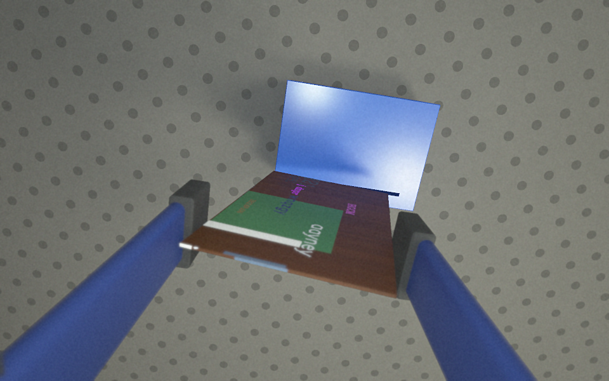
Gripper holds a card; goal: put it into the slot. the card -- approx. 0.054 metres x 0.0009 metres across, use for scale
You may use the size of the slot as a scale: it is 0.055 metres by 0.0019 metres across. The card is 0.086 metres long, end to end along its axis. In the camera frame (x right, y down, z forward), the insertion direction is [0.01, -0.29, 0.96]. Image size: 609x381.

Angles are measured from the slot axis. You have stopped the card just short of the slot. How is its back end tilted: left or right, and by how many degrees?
Left, 10°
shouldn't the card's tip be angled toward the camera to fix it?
yes
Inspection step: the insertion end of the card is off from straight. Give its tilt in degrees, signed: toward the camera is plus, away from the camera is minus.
-4°
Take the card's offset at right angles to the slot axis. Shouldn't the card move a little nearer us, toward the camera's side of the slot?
No
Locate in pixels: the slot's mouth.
[345, 186]
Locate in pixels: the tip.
[329, 182]
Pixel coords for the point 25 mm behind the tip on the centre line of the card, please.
[321, 197]
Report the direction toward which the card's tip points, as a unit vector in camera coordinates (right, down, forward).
[0.19, -0.27, 0.94]
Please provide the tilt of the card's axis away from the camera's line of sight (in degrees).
16
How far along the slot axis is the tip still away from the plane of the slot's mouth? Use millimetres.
12 mm
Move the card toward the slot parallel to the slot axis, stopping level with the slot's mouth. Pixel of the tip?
[328, 176]
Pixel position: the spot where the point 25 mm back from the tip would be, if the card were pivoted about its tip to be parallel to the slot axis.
[332, 199]
